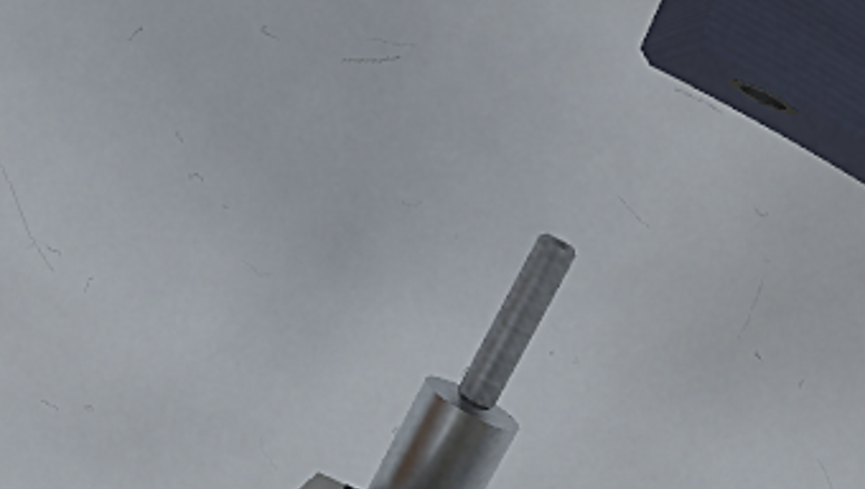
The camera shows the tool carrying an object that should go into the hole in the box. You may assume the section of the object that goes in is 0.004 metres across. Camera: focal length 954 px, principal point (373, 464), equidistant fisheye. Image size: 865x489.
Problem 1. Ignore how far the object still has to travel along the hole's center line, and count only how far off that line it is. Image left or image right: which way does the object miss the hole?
Image left

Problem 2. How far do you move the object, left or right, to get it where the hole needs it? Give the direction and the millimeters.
10.8 mm right

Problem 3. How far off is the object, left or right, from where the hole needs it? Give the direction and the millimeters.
10.8 mm left

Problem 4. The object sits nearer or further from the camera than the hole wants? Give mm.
Further, 12.6 mm.

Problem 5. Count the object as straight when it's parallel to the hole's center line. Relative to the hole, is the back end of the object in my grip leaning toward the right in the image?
No
